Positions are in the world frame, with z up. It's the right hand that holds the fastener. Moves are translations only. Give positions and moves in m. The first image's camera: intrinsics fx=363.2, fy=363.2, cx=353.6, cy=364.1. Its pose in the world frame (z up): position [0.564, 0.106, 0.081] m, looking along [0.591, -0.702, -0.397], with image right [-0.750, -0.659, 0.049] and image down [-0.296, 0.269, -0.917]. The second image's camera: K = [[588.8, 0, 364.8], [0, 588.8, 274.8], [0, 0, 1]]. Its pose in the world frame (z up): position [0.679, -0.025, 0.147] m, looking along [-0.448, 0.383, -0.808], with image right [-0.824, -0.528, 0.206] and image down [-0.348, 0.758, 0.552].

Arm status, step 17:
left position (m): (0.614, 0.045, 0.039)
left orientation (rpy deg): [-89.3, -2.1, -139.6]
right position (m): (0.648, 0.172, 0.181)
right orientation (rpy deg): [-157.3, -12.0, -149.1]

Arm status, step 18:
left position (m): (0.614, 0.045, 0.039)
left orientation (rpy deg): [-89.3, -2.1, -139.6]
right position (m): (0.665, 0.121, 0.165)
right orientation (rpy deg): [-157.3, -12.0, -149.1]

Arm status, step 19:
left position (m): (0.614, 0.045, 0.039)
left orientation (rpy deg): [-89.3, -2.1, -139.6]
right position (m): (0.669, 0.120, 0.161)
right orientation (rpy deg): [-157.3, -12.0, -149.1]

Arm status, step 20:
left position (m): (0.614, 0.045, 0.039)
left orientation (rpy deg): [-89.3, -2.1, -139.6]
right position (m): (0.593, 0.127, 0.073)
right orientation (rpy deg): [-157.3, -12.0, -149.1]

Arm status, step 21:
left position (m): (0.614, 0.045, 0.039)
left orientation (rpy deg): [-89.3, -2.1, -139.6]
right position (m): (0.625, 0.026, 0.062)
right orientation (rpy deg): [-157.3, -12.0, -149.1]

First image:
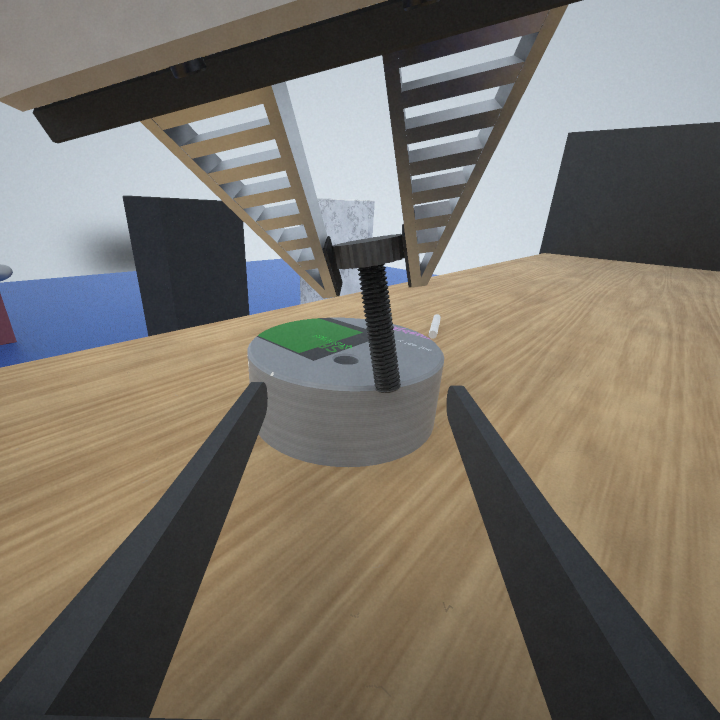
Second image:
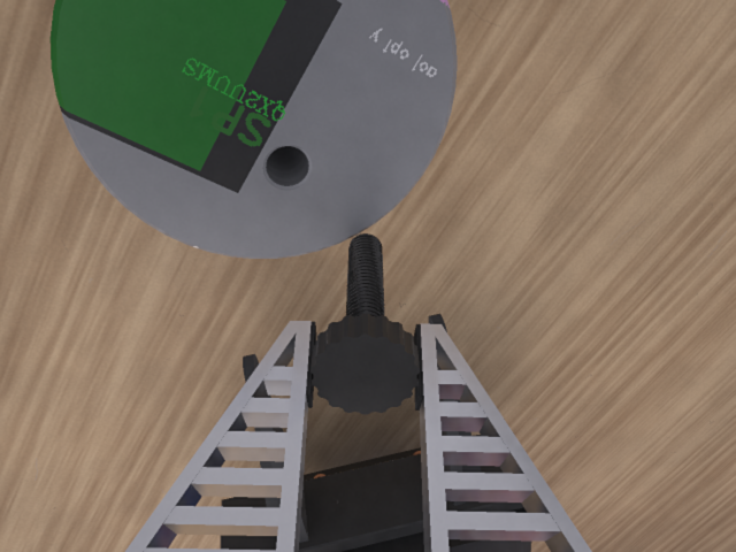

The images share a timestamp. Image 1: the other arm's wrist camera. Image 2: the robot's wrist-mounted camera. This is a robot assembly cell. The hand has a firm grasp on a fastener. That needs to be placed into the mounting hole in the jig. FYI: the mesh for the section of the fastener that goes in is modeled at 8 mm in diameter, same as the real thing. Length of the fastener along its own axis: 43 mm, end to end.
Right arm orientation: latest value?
[-157.3, -12.0, -149.1]

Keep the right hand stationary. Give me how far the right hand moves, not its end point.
(0.000, 0.000, 0.000)
